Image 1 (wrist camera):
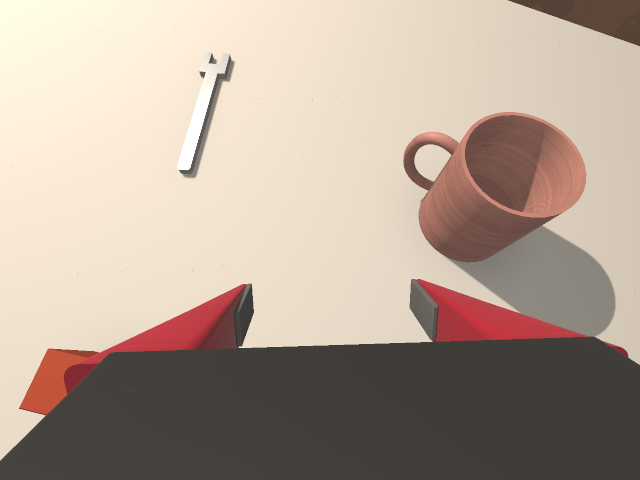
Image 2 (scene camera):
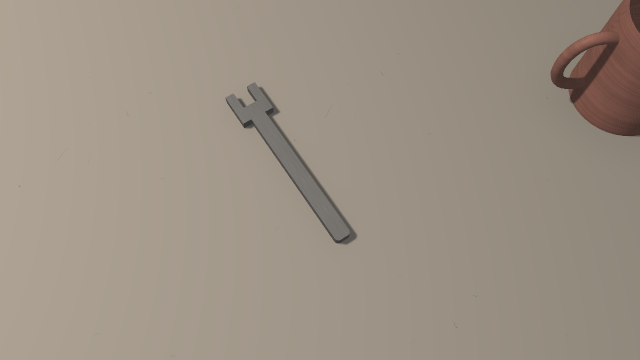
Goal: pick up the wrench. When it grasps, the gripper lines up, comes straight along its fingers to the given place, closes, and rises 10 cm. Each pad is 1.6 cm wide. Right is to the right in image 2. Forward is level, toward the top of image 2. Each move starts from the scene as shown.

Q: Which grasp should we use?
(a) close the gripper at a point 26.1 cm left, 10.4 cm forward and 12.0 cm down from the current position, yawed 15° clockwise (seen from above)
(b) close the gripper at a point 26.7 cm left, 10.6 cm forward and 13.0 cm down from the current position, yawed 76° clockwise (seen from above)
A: (a)
